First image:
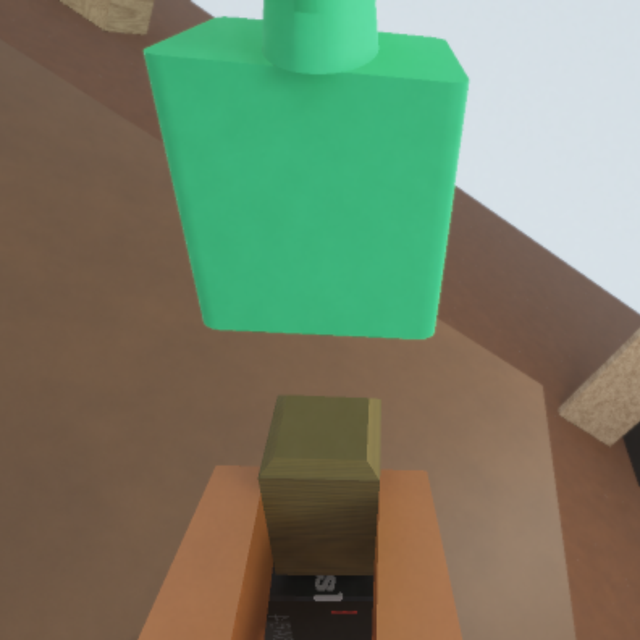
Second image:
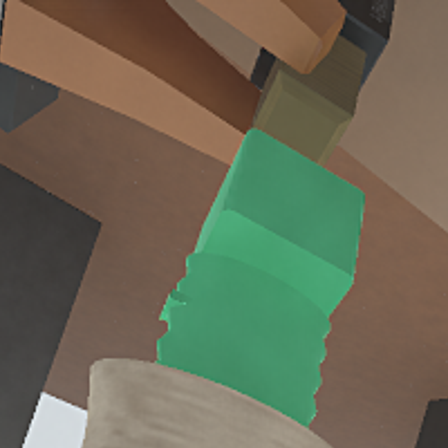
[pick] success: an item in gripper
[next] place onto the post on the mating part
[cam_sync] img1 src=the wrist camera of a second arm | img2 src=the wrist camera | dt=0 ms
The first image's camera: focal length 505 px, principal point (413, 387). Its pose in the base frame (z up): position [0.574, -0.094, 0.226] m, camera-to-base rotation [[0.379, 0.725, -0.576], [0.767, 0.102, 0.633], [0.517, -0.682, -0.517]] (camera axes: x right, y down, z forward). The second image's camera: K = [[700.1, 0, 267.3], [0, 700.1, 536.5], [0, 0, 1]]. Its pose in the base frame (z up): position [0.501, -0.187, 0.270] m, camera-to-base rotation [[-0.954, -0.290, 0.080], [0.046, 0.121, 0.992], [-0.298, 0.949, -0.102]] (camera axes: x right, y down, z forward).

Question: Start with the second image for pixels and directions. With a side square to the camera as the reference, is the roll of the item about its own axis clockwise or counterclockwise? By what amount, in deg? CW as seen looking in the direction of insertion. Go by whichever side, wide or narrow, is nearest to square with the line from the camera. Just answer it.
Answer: Clockwise, 14°
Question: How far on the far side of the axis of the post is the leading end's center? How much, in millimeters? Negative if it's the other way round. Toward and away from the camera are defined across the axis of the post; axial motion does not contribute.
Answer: 1.4
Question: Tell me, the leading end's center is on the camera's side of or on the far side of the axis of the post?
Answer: Far side
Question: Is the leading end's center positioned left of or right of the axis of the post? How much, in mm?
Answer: Right, 1.1 mm
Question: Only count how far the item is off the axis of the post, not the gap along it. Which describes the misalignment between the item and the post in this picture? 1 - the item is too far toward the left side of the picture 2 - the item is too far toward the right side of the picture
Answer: 2
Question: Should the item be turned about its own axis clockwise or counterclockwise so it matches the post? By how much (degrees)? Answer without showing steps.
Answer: 0°
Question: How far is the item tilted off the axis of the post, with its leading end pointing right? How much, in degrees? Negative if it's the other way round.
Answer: 0
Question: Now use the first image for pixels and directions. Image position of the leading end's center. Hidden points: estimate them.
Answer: (329, 278)
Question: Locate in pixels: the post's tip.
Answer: (324, 425)
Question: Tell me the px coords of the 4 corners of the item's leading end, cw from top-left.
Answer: (248, 229), (423, 240), (435, 342), (199, 330)
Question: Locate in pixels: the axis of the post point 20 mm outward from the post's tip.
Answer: (320, 311)
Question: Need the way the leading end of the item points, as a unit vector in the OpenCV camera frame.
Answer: [-0.09, 0.75, 0.66]
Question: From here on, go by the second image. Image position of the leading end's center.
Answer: (281, 213)
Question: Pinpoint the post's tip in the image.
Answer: (295, 136)
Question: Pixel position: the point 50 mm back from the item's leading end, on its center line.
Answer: (230, 412)
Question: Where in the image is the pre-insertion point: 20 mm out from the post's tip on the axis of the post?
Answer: (280, 192)
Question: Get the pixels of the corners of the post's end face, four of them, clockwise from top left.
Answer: (282, 89), (339, 125), (308, 178), (254, 146)
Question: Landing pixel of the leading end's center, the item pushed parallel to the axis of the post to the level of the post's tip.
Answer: (299, 144)
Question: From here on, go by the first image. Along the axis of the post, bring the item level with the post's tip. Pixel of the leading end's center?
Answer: (333, 419)
